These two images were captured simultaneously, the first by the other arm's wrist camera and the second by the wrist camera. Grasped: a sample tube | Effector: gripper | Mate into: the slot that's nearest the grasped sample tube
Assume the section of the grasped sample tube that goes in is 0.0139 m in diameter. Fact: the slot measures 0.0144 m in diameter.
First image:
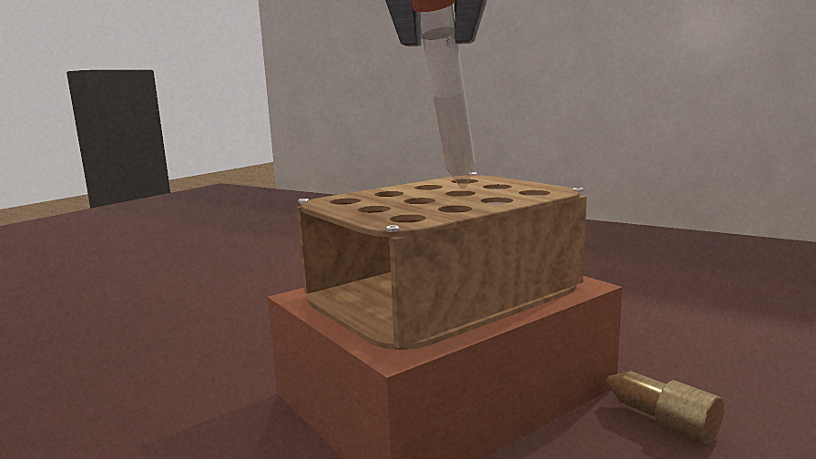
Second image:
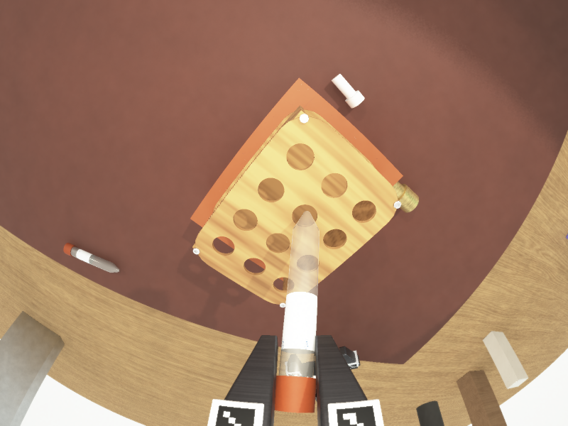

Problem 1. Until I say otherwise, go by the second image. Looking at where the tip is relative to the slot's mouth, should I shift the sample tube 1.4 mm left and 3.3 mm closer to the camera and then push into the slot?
No. That move goes the wrong way. Swing the sample tube's rear end 6° right and 23° closer to the camera, pivoting on its tip. Move the sample tube 1.4 mm left and 3.3 mm farther from the camera. Then slide it straight in.
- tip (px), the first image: (463, 186)
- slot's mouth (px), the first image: (460, 193)
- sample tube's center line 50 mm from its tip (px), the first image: (447, 88)
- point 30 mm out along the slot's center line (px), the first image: (459, 129)
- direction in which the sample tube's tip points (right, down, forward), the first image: [0.19, 0.79, 0.58]
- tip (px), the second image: (307, 212)
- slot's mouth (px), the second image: (304, 216)
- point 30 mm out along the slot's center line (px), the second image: (306, 246)
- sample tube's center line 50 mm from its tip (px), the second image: (301, 299)
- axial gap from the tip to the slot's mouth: 2.8 mm
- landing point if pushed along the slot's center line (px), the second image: (306, 210)
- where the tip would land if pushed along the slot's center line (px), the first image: (463, 192)

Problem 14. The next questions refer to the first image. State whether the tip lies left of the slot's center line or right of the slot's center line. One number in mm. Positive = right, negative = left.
+1.6

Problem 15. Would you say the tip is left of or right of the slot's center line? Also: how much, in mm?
right, 1.6 mm
